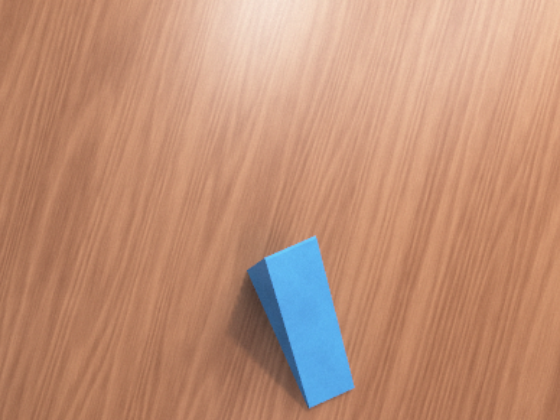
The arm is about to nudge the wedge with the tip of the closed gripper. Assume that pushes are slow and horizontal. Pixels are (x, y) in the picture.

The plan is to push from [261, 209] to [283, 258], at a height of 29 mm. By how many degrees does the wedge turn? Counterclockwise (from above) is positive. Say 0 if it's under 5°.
0
